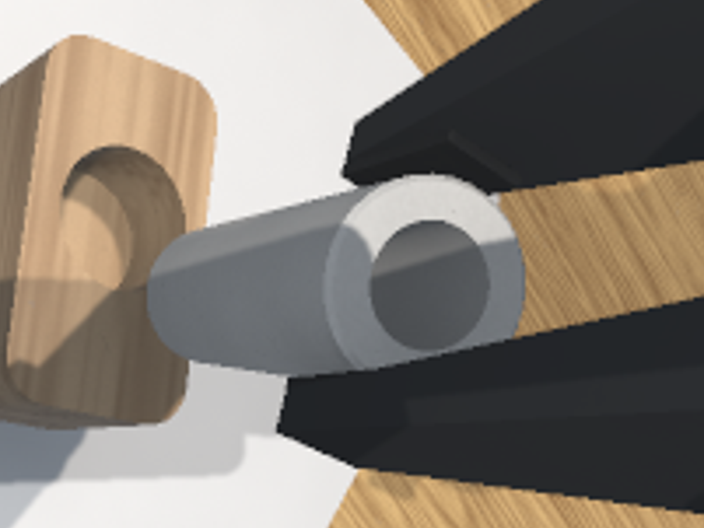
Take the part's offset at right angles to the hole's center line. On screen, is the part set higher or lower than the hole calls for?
lower
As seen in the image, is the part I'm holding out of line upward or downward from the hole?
downward
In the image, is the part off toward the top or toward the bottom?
Bottom
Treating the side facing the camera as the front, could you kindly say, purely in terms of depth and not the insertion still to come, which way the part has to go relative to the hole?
Toward the front
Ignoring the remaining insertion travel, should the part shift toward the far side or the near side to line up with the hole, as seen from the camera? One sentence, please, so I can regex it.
It should shift toward the near side.
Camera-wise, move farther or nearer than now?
Nearer
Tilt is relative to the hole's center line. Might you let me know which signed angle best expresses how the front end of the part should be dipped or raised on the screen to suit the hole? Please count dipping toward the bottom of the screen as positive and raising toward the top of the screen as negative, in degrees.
+2°
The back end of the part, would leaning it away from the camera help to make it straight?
Yes
